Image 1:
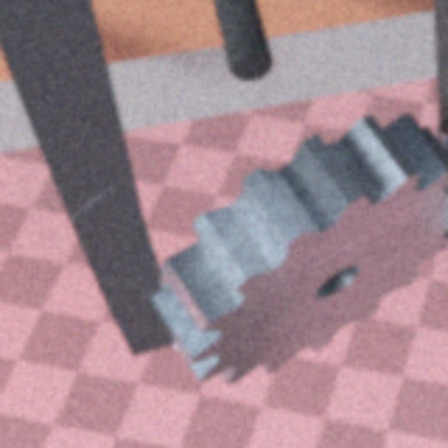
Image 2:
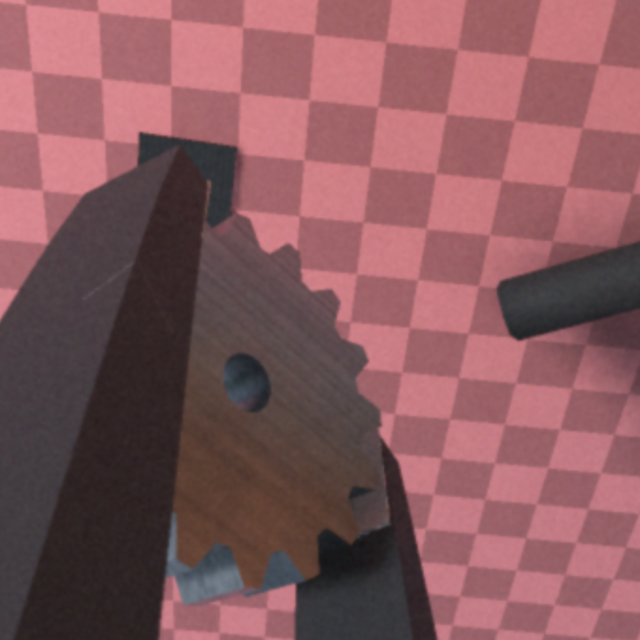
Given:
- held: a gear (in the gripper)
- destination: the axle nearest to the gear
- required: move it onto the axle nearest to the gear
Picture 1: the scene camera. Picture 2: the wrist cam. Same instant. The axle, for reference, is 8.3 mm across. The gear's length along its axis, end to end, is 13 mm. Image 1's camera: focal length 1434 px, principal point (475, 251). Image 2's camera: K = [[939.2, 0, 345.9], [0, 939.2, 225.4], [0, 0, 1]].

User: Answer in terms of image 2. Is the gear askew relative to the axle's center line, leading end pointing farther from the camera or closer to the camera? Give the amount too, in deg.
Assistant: Closer, 25°
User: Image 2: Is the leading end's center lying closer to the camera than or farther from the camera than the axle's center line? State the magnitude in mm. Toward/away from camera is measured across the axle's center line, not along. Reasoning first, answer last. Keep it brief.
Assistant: Image 2: leading end at (247, 382), axle at (504, 312)
Image 1: leading end at (296, 223), axle at (251, 67)
Let g be the gap along the axis, d the offset away from image 2's camera, and s the offset downward in image 2
s ≈ -0.1 mm
In image 2 it looks 37.6 mm out along the axis: 1.0 g - 0.09 d = 37.6
In image 1 it looks 27.2 mm out along the axis: 0.69 g + 0.61 d - 0.4 s = 27.2
Solving: g = 37.8 mm, d = 1.8 mm
Answer: Farther, 1.8 mm
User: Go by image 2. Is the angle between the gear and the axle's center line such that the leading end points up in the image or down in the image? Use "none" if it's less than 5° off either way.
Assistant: Up
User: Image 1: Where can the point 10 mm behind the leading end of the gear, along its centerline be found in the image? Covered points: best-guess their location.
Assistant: (328, 269)
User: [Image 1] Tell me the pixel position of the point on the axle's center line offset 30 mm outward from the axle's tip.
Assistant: (281, 185)
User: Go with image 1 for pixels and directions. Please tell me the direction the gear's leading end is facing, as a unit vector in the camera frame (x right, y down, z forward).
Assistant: [-0.58, -0.77, 0.28]
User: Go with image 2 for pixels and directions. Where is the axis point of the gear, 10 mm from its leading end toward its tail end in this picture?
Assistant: (204, 403)
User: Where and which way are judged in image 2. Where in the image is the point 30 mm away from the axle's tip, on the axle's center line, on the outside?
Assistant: (295, 370)
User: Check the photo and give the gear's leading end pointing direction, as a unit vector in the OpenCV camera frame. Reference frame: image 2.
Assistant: [0.70, -0.41, -0.58]
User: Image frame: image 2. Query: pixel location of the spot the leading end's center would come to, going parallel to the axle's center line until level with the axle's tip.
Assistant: (505, 311)
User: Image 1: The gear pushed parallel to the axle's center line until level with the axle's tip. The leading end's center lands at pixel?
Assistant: (257, 72)
